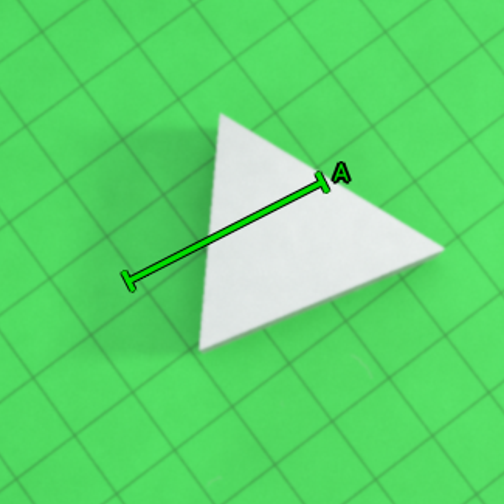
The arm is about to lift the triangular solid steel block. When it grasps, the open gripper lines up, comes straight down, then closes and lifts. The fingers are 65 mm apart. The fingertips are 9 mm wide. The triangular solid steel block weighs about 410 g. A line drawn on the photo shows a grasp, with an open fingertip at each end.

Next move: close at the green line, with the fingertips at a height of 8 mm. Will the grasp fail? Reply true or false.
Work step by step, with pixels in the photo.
Open fingertips: (128, 281) and (322, 182)
Way in: a finger hits the triangular solid steel block at (329, 184).
Answer: true
